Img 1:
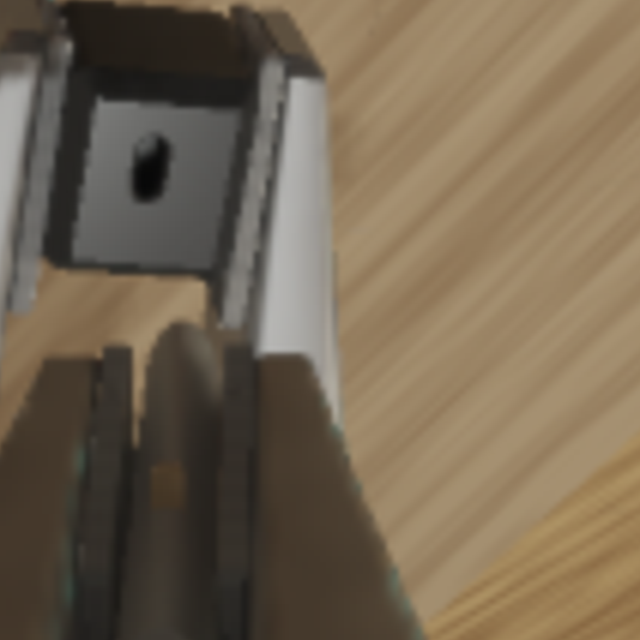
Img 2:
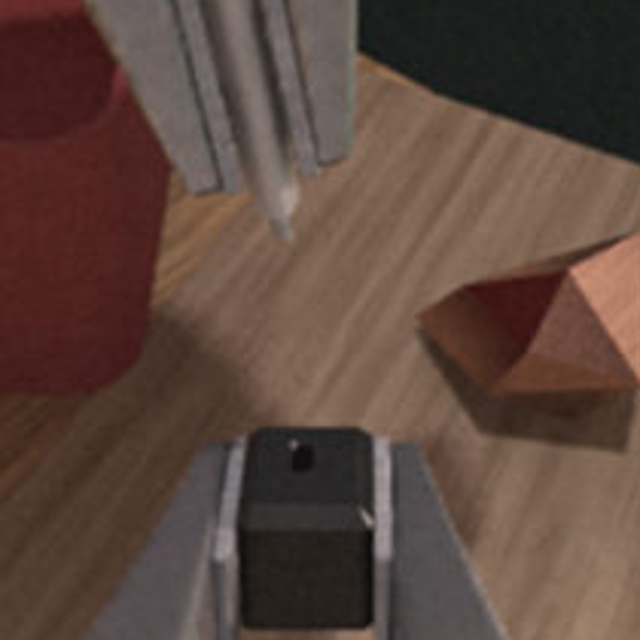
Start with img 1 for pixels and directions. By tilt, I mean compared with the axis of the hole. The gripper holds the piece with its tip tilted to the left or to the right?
The tip is tilted to the right.
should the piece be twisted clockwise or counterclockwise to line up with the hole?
clockwise
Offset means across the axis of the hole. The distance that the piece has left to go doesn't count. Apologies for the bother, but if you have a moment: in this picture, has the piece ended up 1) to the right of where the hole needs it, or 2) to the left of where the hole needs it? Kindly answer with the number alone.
2
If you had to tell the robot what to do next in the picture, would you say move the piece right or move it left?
I'd say move it right.
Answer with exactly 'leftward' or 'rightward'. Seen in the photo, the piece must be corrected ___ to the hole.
rightward
